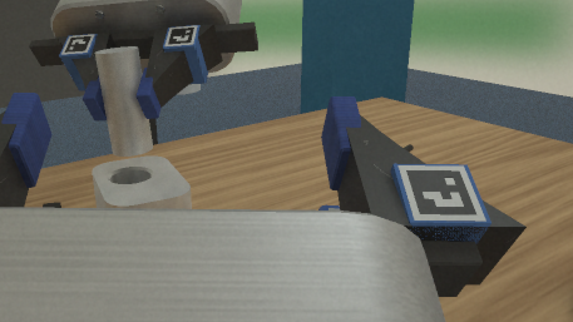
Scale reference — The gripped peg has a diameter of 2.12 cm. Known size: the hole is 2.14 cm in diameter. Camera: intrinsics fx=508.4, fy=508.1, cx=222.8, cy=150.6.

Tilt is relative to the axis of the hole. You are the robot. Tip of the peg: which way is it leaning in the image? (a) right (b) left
a
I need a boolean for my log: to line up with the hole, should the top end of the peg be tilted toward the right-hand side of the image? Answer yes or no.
yes
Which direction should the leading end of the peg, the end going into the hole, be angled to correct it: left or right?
left
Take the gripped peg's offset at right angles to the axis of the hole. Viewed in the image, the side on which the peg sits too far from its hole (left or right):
Right
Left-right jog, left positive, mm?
2.5 mm
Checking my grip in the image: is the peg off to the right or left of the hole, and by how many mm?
Right, 2.5 mm
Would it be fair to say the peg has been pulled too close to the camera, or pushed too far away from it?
pushed
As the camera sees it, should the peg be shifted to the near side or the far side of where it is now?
the near side
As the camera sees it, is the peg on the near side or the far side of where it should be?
the far side
